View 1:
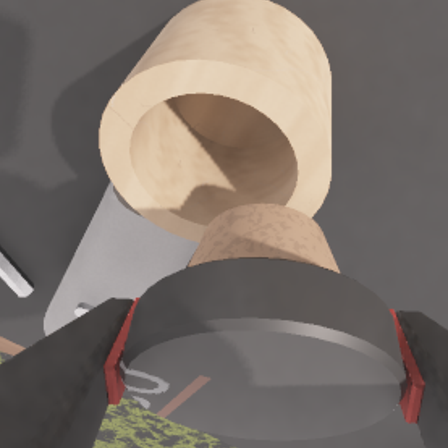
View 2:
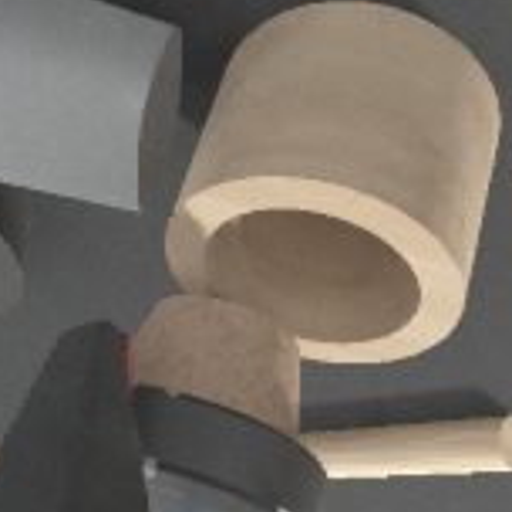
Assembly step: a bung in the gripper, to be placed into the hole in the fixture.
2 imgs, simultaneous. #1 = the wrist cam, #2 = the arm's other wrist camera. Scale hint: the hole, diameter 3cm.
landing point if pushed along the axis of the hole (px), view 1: (265, 235)
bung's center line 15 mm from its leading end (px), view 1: (261, 316)
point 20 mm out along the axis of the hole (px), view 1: (183, 257)
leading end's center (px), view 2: (226, 334)
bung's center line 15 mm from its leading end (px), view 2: (197, 424)
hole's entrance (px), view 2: (309, 282)
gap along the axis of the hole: 0.0023 m
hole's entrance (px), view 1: (212, 168)

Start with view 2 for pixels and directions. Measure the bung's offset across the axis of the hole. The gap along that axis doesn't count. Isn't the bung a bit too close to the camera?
No

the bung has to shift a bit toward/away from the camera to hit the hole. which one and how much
toward, 16.1 mm
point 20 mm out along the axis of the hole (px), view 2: (271, 411)

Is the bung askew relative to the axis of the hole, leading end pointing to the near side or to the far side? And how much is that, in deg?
near side, 6 deg
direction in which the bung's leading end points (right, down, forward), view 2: [0.29, -0.92, 0.27]
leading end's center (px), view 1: (263, 244)
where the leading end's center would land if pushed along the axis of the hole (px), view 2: (230, 321)
